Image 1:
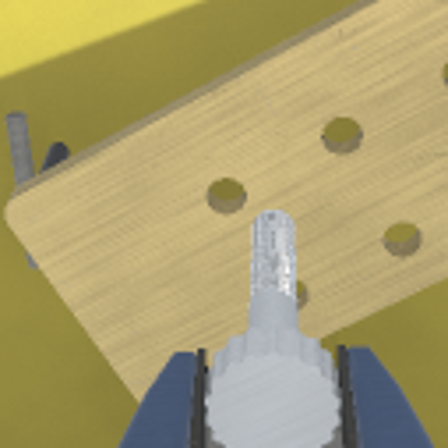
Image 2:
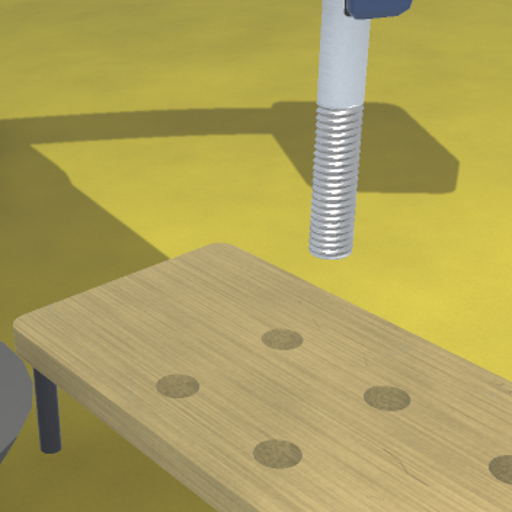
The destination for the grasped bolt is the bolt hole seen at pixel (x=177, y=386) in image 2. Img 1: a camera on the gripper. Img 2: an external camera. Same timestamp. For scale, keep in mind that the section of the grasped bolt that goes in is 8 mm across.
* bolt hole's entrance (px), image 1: [289, 295]
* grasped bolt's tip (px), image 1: [273, 227]
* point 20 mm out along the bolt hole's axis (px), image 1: [292, 349]
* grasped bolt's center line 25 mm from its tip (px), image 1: [273, 299]
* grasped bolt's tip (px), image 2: [330, 251]
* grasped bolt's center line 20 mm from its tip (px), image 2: [337, 146]
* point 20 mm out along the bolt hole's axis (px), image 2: [177, 293]
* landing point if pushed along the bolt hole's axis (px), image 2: [321, 361]
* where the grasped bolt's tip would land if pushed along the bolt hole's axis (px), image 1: [271, 172]
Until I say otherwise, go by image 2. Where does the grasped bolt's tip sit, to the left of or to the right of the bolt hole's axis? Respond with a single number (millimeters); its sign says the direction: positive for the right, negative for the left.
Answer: +27.1
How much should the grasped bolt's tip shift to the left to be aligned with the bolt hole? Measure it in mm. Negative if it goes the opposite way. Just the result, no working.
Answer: +27.1
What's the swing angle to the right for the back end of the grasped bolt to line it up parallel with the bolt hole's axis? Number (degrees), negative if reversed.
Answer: +0.4
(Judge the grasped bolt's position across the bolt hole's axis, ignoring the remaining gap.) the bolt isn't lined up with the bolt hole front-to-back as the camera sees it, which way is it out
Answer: back, away from the camera
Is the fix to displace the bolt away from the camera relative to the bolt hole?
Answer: No
